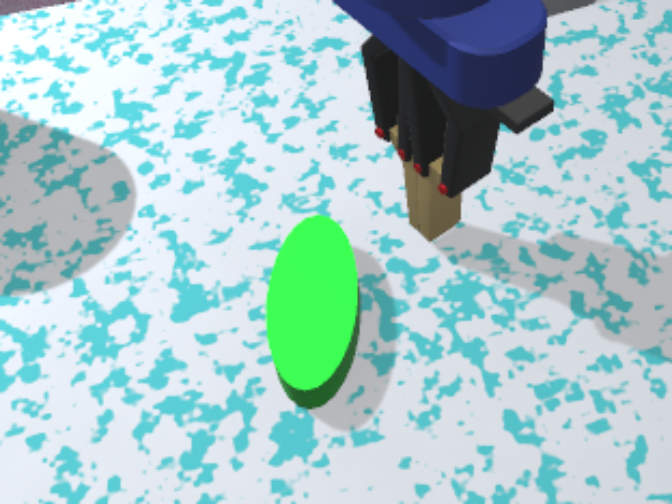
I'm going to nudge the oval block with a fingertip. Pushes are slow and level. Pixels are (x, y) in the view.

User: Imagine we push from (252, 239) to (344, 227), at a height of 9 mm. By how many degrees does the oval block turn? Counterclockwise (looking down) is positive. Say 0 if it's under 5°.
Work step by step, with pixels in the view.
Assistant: In the view, it goes mostly right.
The center of mass is at (314, 307).
The push's line passes above the center of mass.
Pushing right, above the center of mass, turns it clockwise.
Answer: -27
